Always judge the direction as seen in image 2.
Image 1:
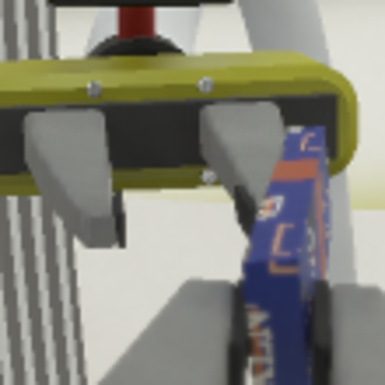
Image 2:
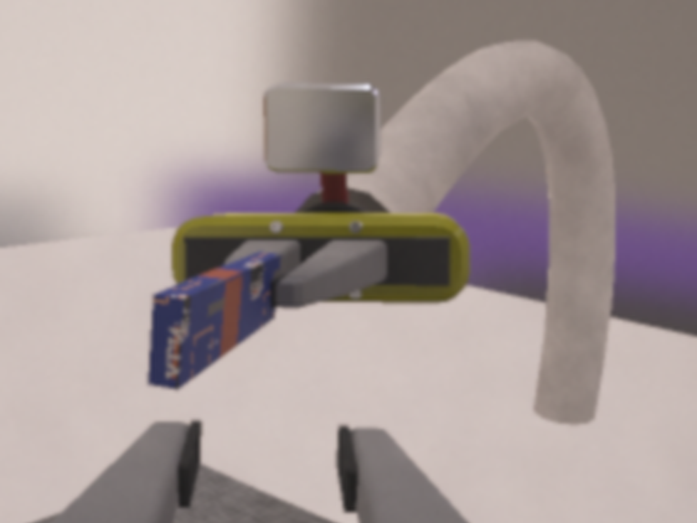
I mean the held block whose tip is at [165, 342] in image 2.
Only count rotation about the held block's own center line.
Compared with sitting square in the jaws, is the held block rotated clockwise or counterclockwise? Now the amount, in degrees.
clockwise, 6°
